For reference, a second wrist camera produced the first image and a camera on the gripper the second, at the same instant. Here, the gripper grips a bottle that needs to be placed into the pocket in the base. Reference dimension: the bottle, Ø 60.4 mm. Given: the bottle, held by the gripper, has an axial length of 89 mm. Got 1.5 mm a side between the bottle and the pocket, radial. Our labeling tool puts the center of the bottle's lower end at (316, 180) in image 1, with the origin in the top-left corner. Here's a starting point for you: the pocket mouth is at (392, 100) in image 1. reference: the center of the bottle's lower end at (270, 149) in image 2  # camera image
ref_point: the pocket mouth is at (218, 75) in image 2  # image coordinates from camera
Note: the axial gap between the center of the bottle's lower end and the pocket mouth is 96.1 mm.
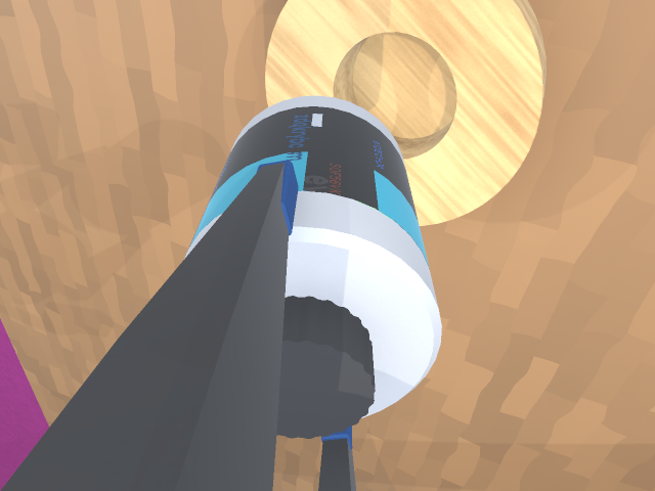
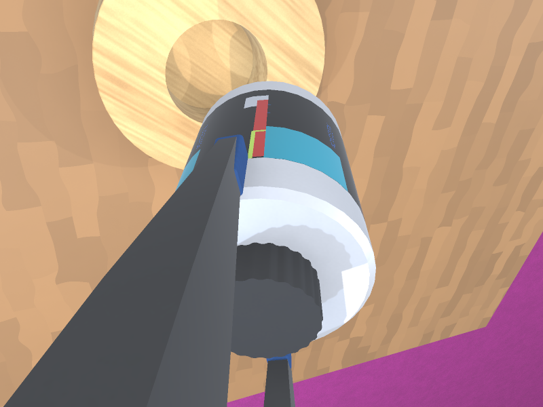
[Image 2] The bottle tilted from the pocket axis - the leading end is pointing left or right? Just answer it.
right
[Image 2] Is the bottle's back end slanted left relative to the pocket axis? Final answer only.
yes
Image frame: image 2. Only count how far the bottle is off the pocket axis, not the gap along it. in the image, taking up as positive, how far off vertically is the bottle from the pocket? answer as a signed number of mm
-2 mm
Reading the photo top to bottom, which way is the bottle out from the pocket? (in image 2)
Toward the bottom
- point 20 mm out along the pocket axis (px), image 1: (379, 113)
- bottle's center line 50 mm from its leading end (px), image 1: (308, 270)
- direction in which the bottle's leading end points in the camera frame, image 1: [0.02, -0.58, 0.81]
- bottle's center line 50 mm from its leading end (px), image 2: (266, 222)
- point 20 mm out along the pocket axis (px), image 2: (226, 86)
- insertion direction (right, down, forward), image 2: [-0.34, -0.55, 0.76]
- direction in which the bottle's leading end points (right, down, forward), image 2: [0.02, -0.58, 0.81]
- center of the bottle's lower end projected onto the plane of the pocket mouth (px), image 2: (216, 80)
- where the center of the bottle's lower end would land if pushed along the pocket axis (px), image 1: (394, 95)
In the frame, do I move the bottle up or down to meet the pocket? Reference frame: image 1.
down
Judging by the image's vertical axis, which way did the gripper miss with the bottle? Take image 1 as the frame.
Up
